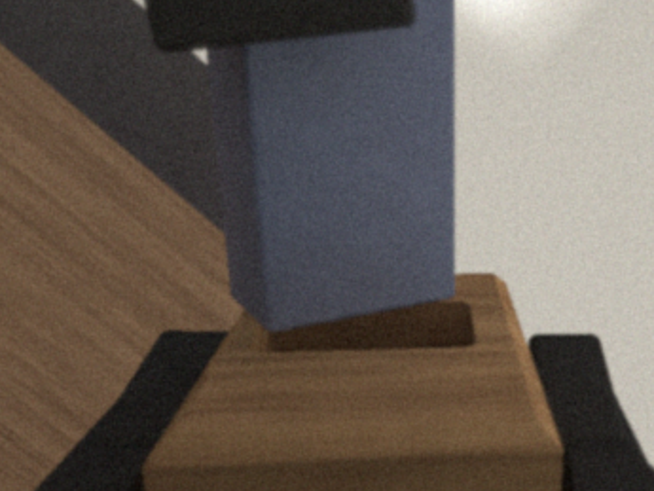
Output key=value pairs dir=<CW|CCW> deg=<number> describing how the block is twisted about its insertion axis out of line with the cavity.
dir=CCW deg=27.8
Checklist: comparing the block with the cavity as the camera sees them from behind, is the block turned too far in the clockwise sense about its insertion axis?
No
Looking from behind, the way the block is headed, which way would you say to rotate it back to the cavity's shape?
Clockwise.
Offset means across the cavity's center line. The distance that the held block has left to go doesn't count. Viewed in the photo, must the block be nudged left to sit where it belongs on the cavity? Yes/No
No
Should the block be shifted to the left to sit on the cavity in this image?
No
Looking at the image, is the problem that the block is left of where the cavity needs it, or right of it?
It's left of it.
